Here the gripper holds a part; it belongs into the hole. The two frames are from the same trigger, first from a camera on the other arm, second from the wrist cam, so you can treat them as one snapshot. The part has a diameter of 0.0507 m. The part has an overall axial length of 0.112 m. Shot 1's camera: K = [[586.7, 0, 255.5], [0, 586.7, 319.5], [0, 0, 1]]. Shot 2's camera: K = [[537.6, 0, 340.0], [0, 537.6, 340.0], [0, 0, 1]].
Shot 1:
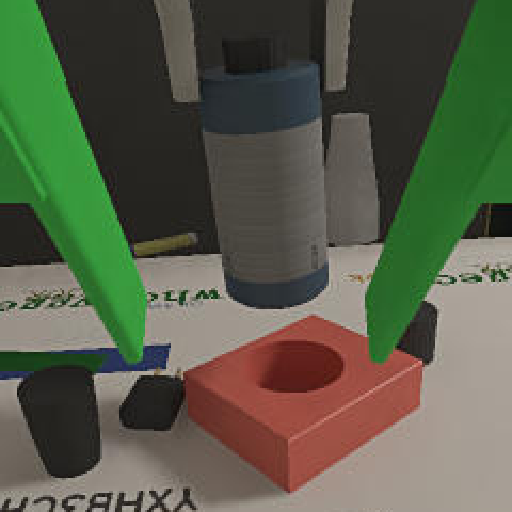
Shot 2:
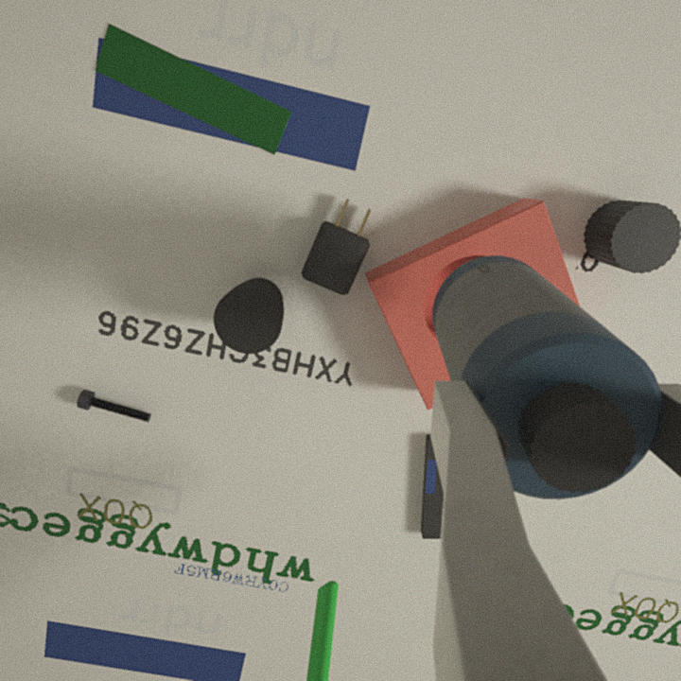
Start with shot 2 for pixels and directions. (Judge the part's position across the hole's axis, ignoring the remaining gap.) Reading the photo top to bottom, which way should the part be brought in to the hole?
Toward the bottom
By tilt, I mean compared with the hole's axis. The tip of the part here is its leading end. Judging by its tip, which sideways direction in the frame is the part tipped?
Right
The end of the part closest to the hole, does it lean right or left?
It leans right.
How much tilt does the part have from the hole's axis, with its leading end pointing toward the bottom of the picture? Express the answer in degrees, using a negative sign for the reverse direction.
-3
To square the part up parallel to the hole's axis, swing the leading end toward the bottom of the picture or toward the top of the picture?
down
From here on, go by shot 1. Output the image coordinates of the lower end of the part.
[277, 285]
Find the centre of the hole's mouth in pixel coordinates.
[292, 364]
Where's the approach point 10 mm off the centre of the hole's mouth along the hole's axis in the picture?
[292, 347]
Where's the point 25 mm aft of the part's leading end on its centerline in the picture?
[272, 238]
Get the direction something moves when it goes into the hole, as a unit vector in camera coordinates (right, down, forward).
[0.05, 0.89, 0.45]
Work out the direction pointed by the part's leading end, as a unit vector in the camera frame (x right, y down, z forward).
[0.10, 0.85, 0.51]
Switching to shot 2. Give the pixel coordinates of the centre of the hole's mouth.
[474, 306]
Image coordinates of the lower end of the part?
[489, 311]
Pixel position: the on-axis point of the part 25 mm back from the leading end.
[502, 330]
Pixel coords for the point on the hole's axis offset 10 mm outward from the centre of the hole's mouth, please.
[479, 310]
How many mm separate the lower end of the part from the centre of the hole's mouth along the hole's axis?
41.8 mm
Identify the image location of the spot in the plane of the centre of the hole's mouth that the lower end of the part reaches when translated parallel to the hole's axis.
[466, 291]
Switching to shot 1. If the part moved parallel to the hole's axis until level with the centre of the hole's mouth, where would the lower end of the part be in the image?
[280, 359]
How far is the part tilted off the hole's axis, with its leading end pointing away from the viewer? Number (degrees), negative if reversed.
5
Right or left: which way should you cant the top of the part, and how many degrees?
Right, 3 degrees
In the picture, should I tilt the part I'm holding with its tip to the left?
Yes
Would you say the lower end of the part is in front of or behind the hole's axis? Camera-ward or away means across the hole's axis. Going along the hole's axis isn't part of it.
behind
